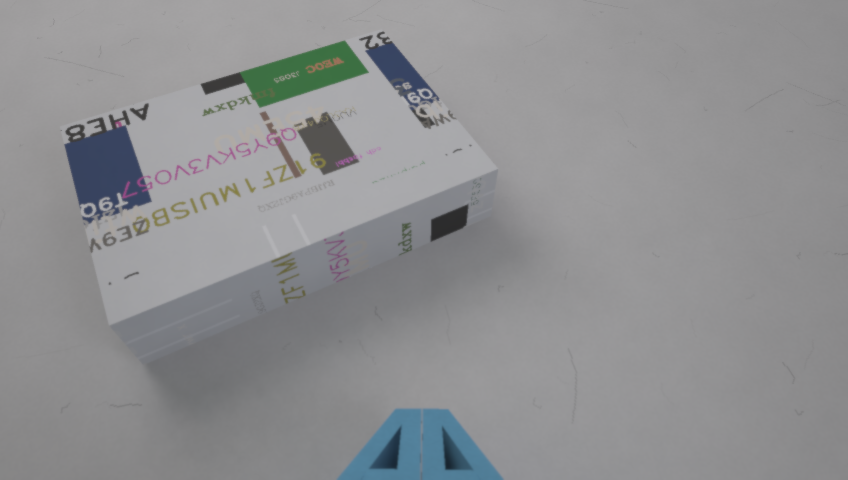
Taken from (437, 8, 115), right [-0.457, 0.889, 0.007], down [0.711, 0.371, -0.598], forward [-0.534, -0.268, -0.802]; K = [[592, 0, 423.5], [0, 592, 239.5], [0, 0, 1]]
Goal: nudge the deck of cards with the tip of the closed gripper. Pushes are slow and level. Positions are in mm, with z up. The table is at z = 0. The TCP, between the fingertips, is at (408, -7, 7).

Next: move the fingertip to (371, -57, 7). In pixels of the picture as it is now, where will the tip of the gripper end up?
(303, 211)

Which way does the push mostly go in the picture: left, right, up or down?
up

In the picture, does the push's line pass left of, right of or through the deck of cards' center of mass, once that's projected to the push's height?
Through it

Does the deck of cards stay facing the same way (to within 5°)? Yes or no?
Yes
